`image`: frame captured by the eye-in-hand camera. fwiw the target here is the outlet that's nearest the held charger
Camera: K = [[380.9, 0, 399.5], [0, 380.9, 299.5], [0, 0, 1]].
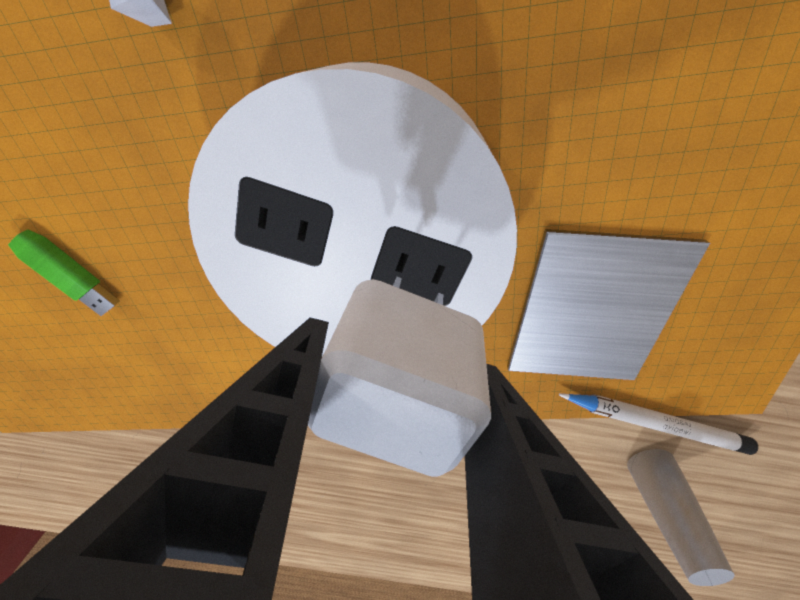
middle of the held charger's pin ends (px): [416, 293]
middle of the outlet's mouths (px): [420, 268]
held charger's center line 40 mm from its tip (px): [397, 394]
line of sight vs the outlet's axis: 29°
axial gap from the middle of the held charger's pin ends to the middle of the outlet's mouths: 18.1 mm
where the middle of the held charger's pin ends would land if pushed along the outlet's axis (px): [417, 263]

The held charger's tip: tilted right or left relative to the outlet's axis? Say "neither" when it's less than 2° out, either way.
right

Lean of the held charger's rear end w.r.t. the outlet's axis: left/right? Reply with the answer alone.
left

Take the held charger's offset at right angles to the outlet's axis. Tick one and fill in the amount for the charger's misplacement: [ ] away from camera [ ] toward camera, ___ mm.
Toward camera, 2.0 mm

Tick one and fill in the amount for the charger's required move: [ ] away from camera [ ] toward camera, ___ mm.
Away from camera, 2.0 mm

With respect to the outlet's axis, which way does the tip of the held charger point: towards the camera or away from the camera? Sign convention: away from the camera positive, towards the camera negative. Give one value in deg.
3

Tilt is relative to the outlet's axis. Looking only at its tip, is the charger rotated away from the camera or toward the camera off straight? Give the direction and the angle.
Away from the camera, 3°

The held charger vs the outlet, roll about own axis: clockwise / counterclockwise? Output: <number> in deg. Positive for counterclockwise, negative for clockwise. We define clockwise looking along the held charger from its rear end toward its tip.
-2
